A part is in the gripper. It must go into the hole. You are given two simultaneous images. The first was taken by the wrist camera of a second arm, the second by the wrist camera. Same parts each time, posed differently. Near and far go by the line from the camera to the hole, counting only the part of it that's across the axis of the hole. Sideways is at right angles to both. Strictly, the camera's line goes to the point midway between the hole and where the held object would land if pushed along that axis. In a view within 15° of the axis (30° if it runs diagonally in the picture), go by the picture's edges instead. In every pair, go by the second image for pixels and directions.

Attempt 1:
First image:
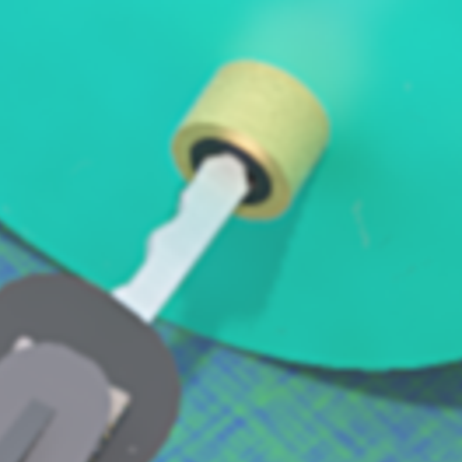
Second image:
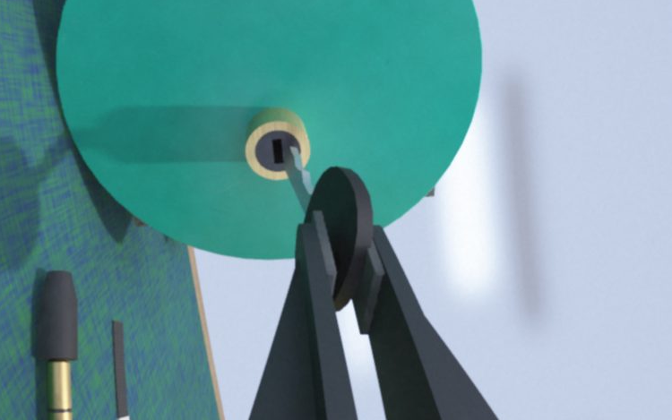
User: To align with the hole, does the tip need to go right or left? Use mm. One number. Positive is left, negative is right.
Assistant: 3

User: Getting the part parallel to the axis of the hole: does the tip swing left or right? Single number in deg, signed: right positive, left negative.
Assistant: 7

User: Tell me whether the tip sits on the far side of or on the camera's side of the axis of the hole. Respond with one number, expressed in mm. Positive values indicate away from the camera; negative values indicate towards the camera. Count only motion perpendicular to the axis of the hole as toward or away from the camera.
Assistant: 1

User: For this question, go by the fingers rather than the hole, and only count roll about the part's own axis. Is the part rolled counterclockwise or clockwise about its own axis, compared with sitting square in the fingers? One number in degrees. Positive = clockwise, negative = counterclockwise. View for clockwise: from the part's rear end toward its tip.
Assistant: 12
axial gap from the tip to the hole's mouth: 1 mm

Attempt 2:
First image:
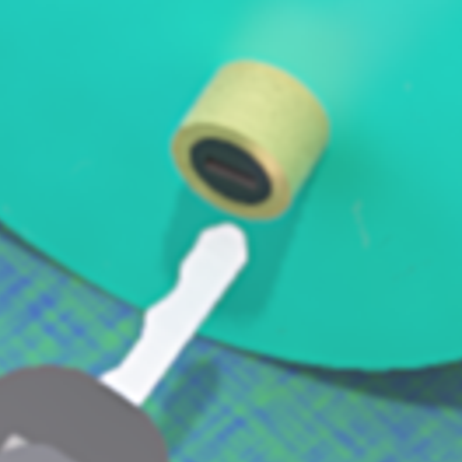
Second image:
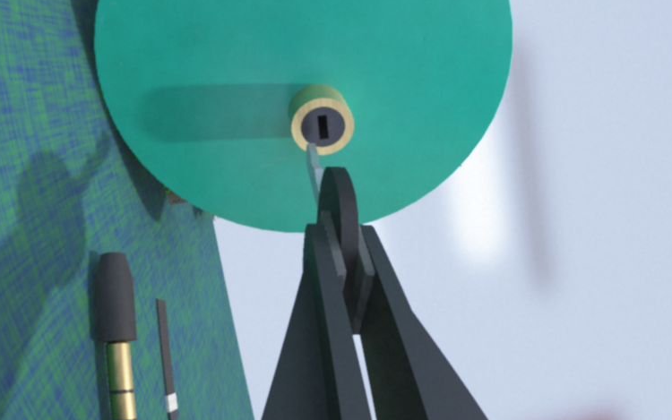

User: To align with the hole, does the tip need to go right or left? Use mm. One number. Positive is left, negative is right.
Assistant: -5

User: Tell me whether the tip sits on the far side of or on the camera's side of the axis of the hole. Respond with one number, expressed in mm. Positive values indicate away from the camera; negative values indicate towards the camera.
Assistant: 3

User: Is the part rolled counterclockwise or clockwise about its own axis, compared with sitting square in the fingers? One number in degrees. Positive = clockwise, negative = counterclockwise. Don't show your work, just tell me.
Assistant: 0
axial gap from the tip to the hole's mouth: 6 mm

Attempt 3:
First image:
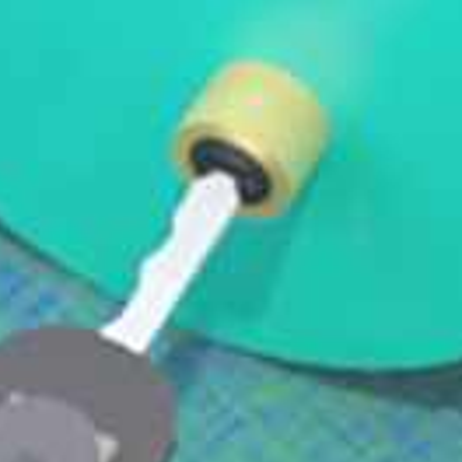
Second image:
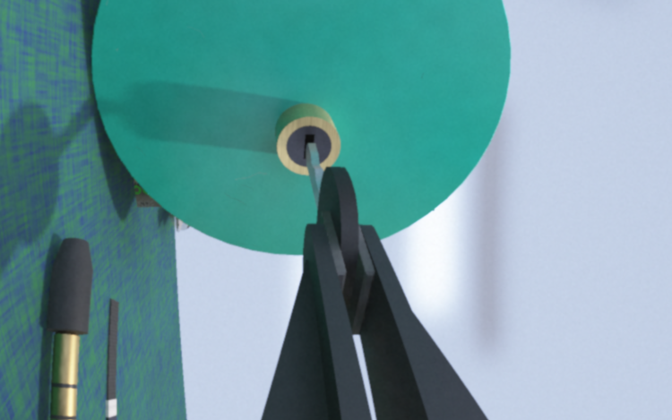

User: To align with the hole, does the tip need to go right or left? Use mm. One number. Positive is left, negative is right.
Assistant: 0

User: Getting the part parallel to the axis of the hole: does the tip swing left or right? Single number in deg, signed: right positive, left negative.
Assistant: 0

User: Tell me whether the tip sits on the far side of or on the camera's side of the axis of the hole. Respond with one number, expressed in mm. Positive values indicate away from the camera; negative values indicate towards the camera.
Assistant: 0

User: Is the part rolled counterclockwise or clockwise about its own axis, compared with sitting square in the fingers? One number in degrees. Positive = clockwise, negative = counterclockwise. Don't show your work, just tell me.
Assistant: 0
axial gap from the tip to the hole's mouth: 2 mm

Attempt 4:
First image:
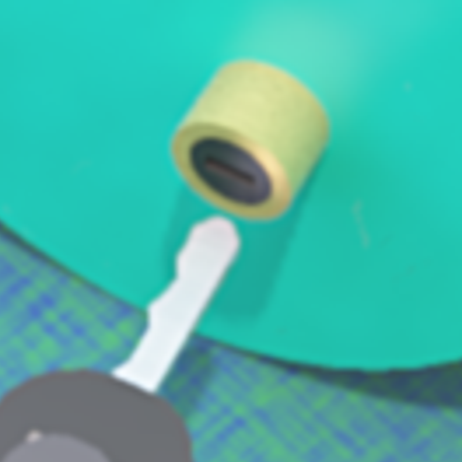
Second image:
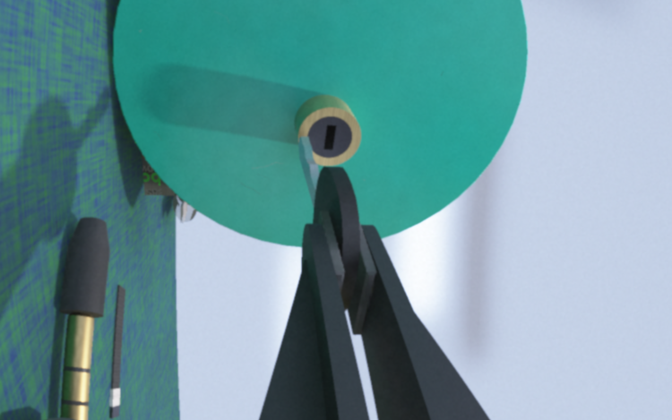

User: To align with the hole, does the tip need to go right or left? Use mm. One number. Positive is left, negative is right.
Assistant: -8

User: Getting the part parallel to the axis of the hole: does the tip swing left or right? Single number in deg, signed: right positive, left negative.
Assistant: 1

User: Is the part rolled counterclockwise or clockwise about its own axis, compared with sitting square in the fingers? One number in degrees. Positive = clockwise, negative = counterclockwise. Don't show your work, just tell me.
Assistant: 0
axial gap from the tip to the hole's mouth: 3 mm

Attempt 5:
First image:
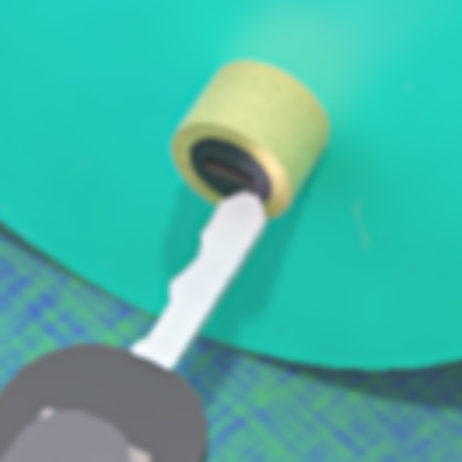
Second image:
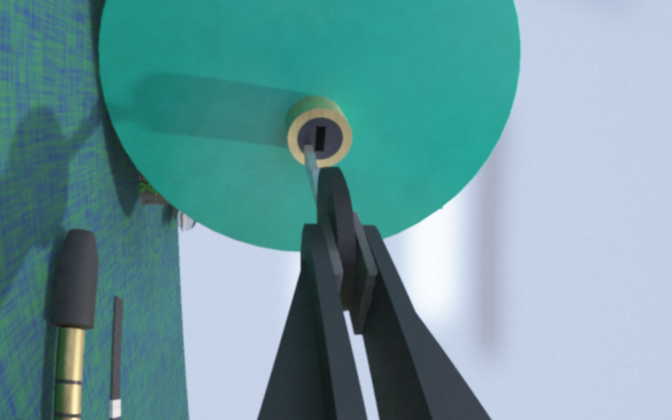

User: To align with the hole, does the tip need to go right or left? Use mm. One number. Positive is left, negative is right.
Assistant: -5

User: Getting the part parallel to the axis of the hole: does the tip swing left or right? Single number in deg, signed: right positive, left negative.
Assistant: 1

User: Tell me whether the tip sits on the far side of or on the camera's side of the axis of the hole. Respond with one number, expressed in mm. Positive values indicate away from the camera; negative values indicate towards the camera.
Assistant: 2

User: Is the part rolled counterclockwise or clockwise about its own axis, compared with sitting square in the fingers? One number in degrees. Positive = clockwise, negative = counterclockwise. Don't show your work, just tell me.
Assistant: -4
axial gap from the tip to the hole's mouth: 1 mm
